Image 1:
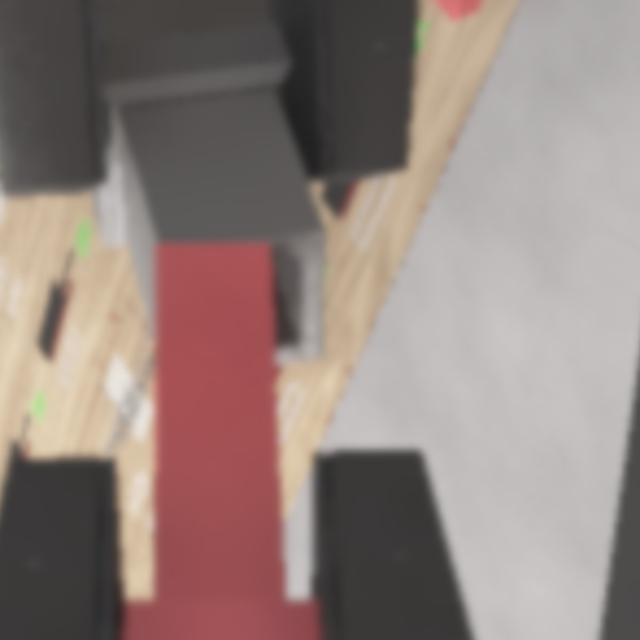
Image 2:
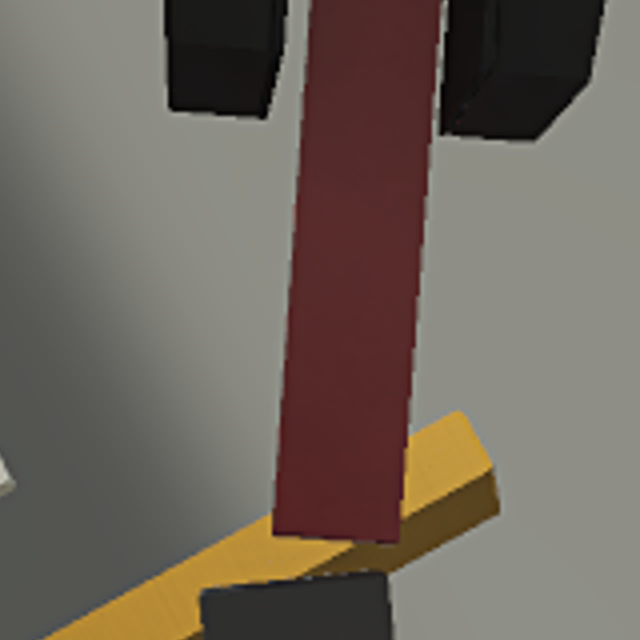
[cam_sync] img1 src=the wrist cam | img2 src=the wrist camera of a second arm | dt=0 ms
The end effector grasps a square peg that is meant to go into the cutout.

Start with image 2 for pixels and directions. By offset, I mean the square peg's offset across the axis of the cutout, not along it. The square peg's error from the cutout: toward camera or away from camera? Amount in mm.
Toward camera, 3.9 mm.
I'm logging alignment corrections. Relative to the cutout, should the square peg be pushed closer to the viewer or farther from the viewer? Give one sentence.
It should be pushed farther from the viewer.
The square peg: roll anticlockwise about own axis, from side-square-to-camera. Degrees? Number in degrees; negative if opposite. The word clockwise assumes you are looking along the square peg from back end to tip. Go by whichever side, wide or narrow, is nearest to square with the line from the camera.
2
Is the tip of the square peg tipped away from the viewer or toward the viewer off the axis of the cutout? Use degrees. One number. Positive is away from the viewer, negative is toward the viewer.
0
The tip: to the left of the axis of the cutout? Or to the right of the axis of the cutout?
Right
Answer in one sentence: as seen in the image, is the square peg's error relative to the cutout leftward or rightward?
Its error is rightward.
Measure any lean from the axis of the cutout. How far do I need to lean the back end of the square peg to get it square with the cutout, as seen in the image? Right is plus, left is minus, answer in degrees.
-10°
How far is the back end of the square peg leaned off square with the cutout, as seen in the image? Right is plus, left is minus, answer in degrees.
10°
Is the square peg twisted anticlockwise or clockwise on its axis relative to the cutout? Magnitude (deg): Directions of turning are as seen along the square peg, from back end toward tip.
Clockwise, 2 degrees
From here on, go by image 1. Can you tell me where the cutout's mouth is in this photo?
(245, 311)
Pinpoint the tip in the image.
(210, 287)
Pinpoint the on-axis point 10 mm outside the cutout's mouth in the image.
(276, 407)
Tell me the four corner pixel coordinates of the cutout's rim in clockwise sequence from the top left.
(187, 273), (301, 257), (300, 347), (189, 362)
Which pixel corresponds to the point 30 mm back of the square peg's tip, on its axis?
(218, 616)
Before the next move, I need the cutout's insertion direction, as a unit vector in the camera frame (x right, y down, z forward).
[-0.18, -0.70, 0.69]
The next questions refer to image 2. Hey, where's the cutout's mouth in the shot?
(288, 579)
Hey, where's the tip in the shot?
(333, 540)
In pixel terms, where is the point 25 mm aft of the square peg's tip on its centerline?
(365, 113)
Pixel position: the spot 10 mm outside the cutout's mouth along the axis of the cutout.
(271, 416)
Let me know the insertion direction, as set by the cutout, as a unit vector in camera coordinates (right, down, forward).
[0.11, 0.99, 0.12]
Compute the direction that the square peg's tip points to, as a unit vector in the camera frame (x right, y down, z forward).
[-0.07, 0.99, 0.12]
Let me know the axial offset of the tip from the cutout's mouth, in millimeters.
2.0 mm
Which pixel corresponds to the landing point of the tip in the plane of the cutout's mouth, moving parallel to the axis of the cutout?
(336, 574)
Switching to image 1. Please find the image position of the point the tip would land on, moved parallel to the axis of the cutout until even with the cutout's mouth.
(204, 268)
